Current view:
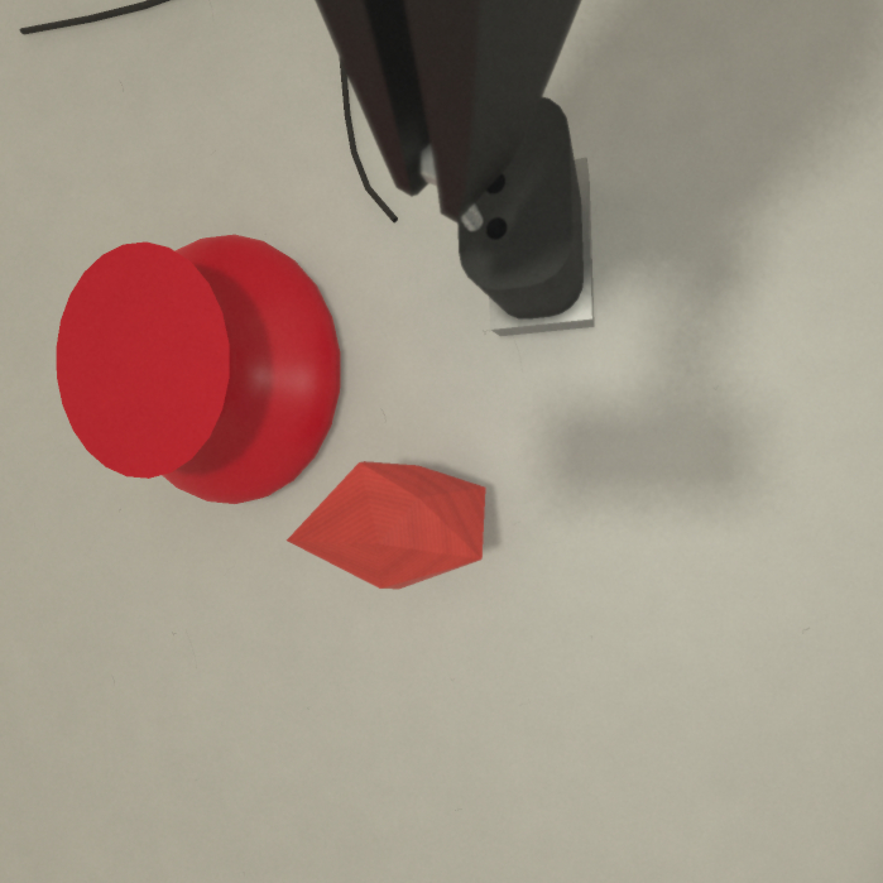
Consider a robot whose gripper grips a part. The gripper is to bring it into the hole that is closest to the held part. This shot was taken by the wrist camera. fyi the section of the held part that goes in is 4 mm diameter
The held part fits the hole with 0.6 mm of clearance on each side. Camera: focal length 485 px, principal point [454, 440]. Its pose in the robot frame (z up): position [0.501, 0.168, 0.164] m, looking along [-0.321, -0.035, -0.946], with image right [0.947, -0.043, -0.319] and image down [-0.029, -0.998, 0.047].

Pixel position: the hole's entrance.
[496, 228]
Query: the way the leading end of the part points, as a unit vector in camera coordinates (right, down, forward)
[0.27, -0.04, 0.96]
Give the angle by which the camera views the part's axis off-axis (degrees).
26°
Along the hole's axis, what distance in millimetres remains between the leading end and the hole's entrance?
10.1 mm
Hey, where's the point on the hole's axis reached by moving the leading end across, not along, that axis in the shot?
[485, 211]
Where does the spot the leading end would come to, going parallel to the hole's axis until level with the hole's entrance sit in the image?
[486, 238]
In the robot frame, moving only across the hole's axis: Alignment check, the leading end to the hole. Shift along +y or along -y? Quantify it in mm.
+y, 1.8 mm
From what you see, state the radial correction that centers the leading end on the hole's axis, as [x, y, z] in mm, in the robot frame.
[2.7, 1.8, 0.0]
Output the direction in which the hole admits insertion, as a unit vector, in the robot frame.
[0.00, 0.00, -1.00]
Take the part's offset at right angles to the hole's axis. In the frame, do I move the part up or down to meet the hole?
up
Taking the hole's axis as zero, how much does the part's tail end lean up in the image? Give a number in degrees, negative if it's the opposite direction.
1
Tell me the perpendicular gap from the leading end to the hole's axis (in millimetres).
3.2 mm
